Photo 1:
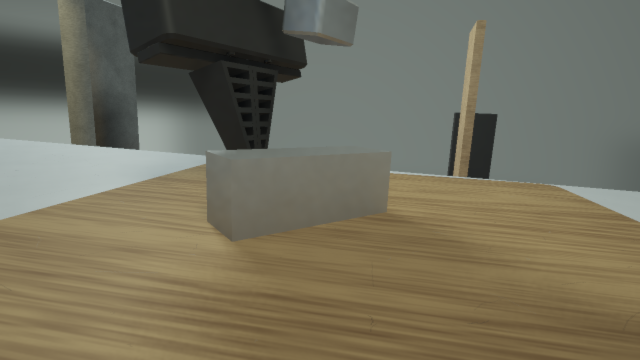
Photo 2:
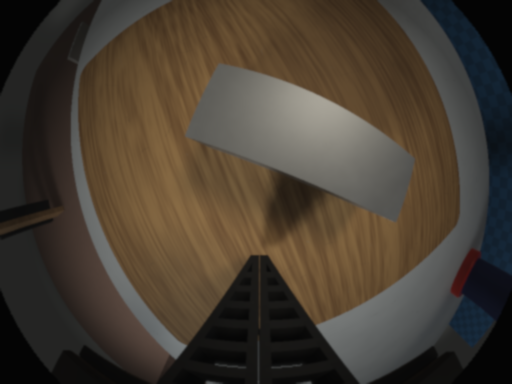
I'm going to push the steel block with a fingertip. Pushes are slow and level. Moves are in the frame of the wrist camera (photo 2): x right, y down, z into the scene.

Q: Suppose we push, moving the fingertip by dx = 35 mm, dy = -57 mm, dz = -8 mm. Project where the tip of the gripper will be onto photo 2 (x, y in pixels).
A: [329, 158]

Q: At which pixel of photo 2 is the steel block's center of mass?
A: [311, 147]

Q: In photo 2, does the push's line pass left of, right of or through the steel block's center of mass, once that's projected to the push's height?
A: Right of it

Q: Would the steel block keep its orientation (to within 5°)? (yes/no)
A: no

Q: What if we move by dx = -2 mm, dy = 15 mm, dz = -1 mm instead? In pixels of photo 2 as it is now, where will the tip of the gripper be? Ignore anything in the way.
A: [255, 288]

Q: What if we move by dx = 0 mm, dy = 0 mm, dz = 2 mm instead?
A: [259, 263]
